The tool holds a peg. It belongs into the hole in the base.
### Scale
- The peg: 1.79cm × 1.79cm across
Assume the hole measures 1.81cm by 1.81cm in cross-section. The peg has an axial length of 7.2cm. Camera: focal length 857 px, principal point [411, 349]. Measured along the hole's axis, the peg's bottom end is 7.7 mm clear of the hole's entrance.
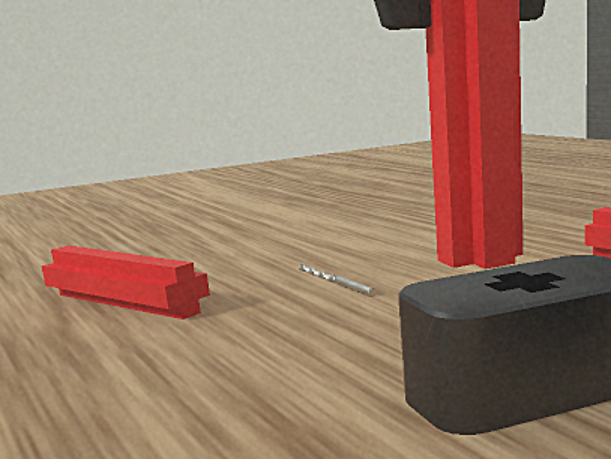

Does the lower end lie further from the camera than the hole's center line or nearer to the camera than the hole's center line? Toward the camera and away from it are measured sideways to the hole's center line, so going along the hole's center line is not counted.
Nearer

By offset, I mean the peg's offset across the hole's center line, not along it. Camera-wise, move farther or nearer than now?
Farther

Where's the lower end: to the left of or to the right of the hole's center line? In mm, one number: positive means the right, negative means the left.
-10.1

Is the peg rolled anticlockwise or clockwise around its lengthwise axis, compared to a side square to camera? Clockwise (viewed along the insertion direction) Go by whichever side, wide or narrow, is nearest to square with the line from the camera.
Anticlockwise
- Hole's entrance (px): [525, 281]
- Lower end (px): [480, 257]
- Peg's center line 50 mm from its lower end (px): [472, 22]
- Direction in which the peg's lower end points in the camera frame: [0.06, 0.93, 0.36]
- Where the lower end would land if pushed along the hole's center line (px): [481, 290]
